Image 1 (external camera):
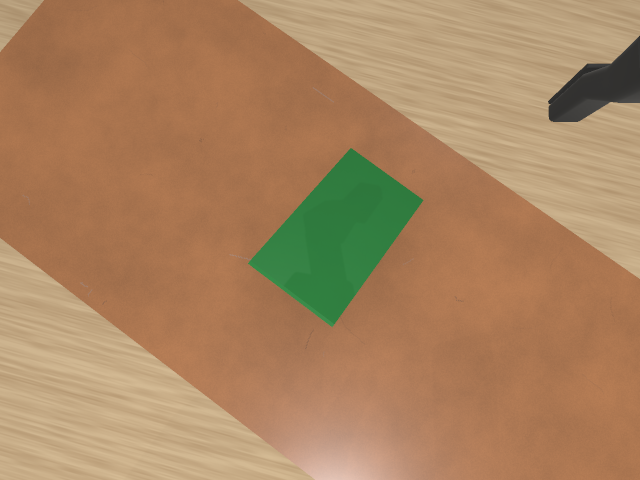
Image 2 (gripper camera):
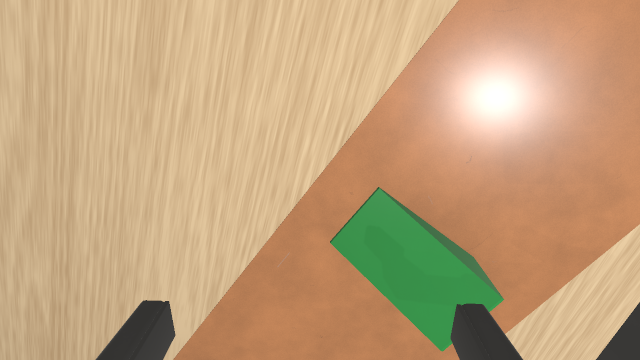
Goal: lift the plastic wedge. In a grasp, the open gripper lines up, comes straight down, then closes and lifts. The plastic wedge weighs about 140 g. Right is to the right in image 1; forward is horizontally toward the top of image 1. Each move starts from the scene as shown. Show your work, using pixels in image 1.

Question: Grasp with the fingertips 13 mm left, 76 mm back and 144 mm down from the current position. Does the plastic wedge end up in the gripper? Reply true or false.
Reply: Open fingertips: [449, 312] and [445, 186]
Their height above the table: 13 mm
Way in: clear.
Between the pads: nothing. They close 19 mm to the side of it.
Answer: false

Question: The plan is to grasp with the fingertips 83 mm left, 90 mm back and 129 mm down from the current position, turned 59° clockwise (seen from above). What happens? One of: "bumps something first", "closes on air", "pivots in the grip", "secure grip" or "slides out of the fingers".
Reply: Open fingertips: [276, 303] and [389, 234]
Their height above the table: 29 mm
Way in: clear.
The fingers overlap it by 21 mm from their tips.
They meet a corner or a slope.
That's too steep for friction to hold.
Answer: slides out of the fingers
